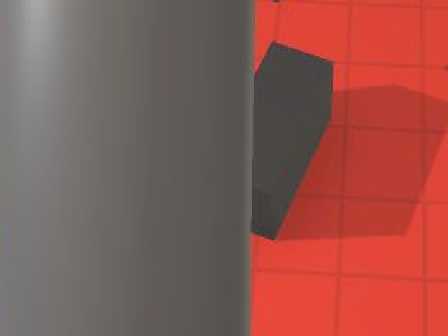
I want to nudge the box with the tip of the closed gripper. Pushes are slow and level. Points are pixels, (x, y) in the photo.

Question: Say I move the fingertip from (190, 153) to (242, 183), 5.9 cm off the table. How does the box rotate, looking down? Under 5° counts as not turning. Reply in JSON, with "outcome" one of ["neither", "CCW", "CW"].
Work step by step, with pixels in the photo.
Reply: In the photo, it goes mostly right.
The center of mass is at (273, 141). Projected to the push's height, it's at (271, 124).
The push's line passes below the center of mass.
Pushing right, below the center of mass, turns it counterclockwise.
Answer: {"outcome": "CCW"}
